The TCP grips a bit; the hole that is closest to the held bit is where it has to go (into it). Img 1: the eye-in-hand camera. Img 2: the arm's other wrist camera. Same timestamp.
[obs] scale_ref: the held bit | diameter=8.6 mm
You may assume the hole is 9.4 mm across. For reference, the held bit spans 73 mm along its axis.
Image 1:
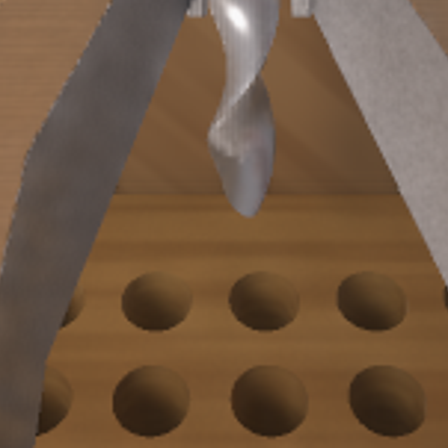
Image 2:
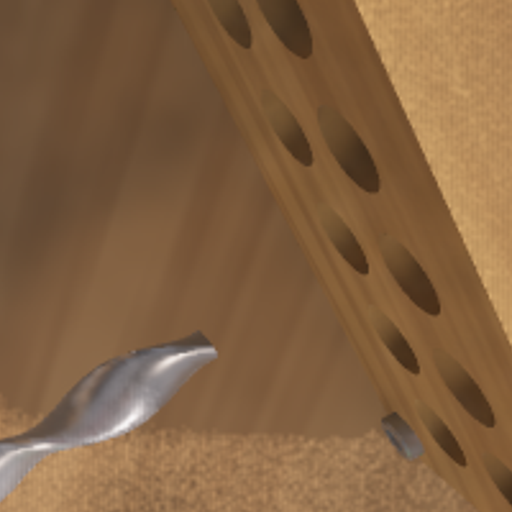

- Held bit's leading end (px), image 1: [240, 192]
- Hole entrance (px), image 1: [264, 300]
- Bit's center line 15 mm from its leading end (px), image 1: [241, 97]
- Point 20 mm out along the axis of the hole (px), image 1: [267, 182]
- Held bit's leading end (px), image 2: [207, 344]
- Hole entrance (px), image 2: [342, 238]
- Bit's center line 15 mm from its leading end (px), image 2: [92, 411]
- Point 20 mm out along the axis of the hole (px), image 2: [175, 338]
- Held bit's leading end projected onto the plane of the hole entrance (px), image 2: [349, 260]
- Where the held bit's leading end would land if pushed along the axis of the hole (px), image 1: [239, 292]

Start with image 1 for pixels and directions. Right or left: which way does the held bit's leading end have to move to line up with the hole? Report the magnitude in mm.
Right, 3.4 mm

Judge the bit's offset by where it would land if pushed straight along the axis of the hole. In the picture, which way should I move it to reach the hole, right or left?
right

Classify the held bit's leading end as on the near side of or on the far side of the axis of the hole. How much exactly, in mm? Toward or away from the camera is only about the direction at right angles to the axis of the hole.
Far side, 1.1 mm

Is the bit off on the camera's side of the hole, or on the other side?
the other side

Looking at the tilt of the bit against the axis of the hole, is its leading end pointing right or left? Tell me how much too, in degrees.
0°
